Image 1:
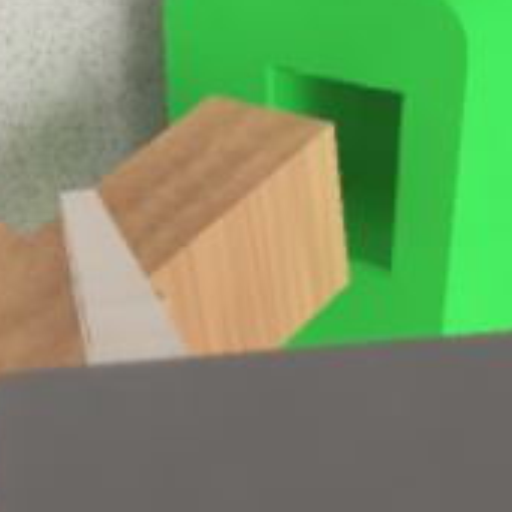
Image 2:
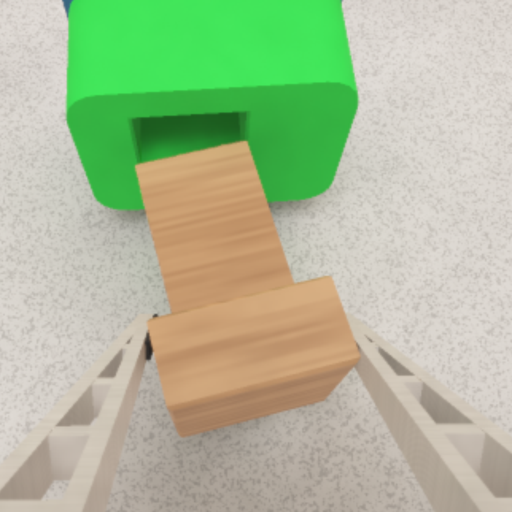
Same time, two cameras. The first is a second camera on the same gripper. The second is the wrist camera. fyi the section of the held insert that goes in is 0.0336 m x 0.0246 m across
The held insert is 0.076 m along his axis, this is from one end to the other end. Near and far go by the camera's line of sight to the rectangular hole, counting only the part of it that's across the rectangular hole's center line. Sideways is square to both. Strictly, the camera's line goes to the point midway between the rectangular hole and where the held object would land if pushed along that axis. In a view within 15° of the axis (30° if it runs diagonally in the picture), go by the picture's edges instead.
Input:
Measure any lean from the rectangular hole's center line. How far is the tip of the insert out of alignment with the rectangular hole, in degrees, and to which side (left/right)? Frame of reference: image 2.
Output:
11 degrees, left

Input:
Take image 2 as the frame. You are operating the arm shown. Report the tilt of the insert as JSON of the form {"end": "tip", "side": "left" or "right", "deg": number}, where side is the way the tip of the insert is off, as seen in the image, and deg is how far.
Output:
{"end": "tip", "side": "left", "deg": 11}

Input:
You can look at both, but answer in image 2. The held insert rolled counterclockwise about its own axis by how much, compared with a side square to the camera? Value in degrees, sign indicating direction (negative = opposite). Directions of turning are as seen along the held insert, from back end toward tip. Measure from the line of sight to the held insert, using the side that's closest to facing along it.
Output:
-7

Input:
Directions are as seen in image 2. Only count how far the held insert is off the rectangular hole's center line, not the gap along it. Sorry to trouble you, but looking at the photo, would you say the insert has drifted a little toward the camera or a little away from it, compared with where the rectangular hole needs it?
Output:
away

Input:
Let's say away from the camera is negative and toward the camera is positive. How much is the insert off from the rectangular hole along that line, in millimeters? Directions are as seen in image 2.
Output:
-3 mm
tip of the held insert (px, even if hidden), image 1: (284, 185)
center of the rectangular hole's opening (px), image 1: (329, 171)
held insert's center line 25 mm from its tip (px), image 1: (193, 262)
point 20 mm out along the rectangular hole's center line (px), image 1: (259, 212)
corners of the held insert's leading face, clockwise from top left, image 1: (222, 98), (331, 123), (346, 271), (245, 236)
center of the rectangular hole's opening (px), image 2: (191, 143)
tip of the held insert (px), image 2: (191, 173)
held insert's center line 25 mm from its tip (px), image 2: (212, 243)
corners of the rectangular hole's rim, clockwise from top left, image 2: (131, 120), (247, 113), (243, 164), (141, 170)
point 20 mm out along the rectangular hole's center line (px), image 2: (194, 198)
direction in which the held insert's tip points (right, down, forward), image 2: [-0.25, -0.91, 0.32]
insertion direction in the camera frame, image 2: [-0.06, -0.94, 0.34]
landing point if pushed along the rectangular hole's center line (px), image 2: (190, 148)
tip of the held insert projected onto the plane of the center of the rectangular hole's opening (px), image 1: (316, 166)
